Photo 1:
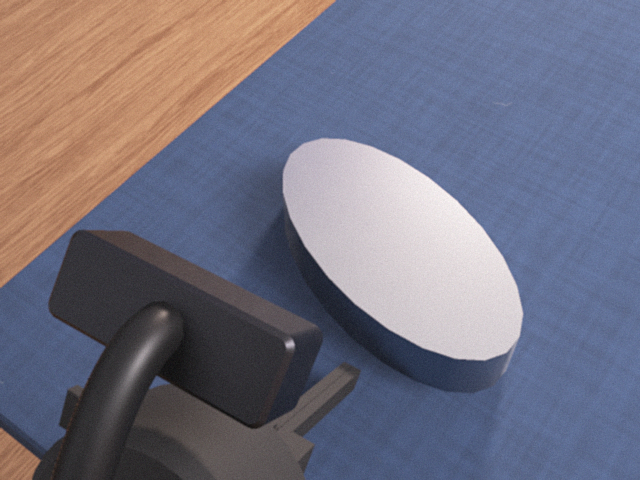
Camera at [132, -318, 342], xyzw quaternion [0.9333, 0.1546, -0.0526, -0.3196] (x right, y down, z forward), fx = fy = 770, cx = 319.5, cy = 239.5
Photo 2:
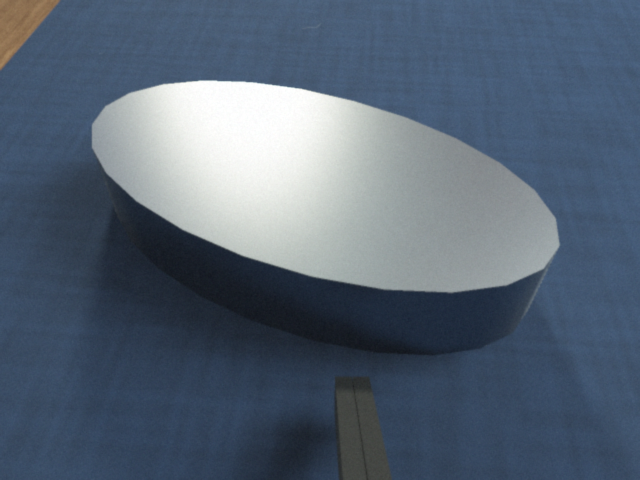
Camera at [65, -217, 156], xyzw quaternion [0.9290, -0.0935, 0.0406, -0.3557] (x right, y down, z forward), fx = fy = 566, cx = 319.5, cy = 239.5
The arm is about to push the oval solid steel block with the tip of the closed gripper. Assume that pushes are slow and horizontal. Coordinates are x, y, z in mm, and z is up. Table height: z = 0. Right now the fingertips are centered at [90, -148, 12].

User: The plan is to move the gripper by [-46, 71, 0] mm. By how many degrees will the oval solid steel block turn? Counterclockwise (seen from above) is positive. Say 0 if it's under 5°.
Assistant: -11

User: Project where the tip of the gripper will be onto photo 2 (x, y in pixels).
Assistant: [172, 232]

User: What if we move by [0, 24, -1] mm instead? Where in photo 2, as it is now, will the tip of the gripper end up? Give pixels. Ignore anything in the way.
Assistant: [332, 324]

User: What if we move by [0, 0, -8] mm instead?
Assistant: [350, 406]

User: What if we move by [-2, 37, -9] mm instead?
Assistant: [316, 306]

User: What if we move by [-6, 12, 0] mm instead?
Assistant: [321, 360]

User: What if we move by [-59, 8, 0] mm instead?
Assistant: [132, 404]
